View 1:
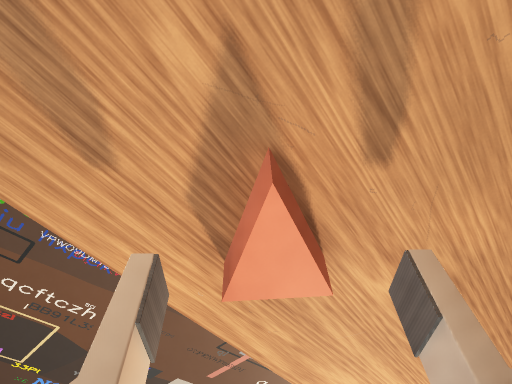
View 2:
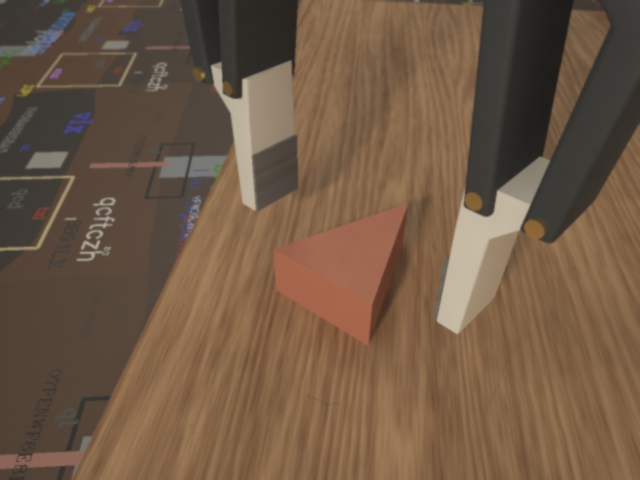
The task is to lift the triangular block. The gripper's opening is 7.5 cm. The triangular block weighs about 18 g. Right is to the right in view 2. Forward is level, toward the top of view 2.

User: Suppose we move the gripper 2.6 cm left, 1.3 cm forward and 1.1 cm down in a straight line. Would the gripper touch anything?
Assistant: Yes
